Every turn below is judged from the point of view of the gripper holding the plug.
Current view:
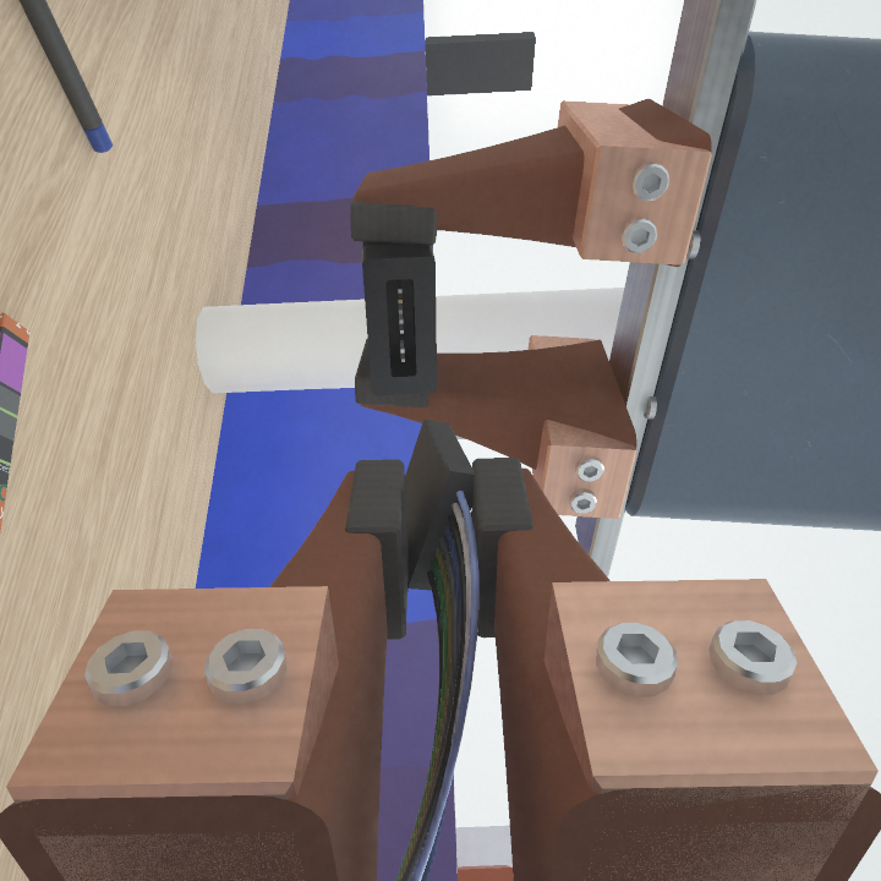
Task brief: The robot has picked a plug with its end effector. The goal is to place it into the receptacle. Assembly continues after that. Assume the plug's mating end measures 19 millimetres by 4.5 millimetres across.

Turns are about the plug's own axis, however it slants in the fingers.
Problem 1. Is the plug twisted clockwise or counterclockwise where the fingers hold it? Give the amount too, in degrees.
18 degrees clockwise
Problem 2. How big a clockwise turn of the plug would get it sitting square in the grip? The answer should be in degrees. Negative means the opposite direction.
-18
